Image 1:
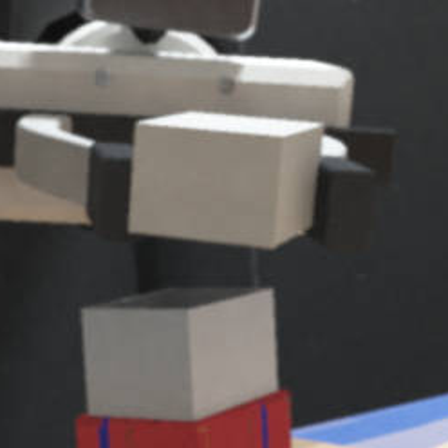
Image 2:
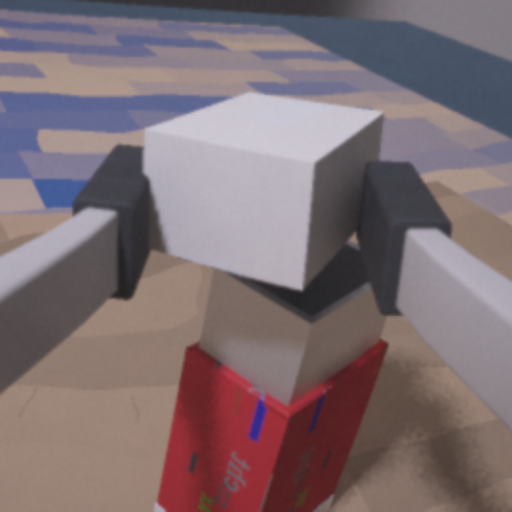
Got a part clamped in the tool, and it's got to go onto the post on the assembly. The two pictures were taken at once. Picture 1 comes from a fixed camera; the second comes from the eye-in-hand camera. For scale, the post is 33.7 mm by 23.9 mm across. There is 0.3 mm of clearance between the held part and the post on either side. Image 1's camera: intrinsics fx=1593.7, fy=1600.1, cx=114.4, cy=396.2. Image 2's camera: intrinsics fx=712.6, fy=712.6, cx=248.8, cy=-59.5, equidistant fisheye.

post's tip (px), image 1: (179, 298)
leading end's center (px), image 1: (225, 228)
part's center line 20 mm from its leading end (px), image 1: (233, 129)
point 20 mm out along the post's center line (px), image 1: (173, 196)
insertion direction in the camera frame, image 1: [0.06, 0.98, 0.17]
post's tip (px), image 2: (313, 267)
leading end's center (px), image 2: (267, 231)
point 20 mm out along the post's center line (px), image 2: (334, 181)
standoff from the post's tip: 12 mm
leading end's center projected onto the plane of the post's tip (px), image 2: (255, 286)
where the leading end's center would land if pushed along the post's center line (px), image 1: (228, 289)
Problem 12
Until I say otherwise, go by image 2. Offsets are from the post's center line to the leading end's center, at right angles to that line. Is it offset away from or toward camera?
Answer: Toward
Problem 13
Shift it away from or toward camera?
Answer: Away
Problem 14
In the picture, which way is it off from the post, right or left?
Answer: left
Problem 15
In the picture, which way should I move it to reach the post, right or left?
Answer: right
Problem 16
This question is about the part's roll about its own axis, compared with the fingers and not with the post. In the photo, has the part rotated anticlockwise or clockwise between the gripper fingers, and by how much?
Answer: It has rotated 24° clockwise between the fingers.
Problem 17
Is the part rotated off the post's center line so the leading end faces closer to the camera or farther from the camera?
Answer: closer
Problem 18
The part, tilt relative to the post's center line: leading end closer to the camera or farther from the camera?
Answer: closer
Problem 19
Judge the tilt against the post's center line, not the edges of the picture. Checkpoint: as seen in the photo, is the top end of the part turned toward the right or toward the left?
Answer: left
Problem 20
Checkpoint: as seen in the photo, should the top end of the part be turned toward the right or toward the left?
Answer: right
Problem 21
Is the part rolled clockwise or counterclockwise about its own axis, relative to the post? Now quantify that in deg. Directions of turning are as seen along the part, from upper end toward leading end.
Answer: counterclockwise, 15°
